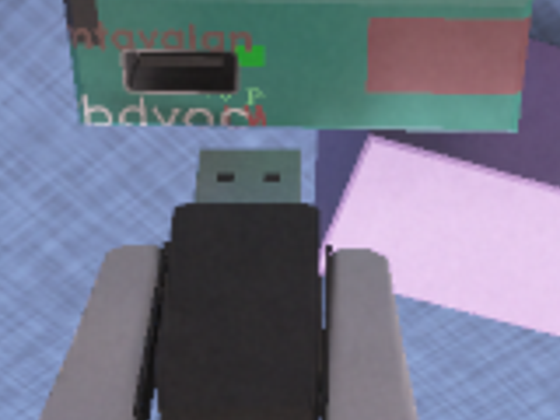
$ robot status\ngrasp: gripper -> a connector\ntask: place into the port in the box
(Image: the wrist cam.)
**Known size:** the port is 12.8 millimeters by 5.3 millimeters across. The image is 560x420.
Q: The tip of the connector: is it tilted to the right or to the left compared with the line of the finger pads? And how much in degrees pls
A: left, 2°
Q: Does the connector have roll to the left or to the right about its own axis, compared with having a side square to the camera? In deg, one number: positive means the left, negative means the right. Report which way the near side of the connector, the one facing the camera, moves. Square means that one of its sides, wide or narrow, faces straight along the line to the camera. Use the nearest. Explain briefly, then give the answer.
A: Across its tip, its midline runs from (199, 163) to (301, 163)
Square to the camera, that would run from (199, 160) to (301, 166)
So it's rolled about 4° to the left
Answer: 4
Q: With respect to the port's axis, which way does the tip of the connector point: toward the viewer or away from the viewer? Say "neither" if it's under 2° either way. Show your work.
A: Tip at (250, 163)
30 mm back along its center line: (241, 341)
If it were straight, that would be at (232, 338)
The difference has a component of 1.8 px away from the viewer
At about 7.26 px/mm, that's 1.8 / 7.26 = 0.2 mm
Its tail end leans asin(0.2 / 30) = 0° that way
Answer: neither
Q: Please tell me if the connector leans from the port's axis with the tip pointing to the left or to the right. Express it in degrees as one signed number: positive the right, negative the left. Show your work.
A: Tip at (250, 163)
30 mm back along its center line: (241, 341)
If it were straight, that would be at (232, 338)
The difference has a component of 9.8 px to the right
At about 9.98 px/mm, that's 9.8 / 9.98 = 1.0 mm
Its tail end leans asin(1.0 / 30) = 2° that way, so its tip points to the left
Answer: -2
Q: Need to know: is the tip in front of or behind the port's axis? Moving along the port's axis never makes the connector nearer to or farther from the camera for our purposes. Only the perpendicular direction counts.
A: behind
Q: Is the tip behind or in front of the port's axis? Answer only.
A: behind
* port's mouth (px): (180, 71)
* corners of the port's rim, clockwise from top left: (123, 51), (235, 53), (236, 92), (127, 90)
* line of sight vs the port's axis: 33°
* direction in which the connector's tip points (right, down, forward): [-0.01, -0.64, 0.77]
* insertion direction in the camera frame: [0.02, -0.63, 0.78]
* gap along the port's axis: 3.4 mm
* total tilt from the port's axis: 2°
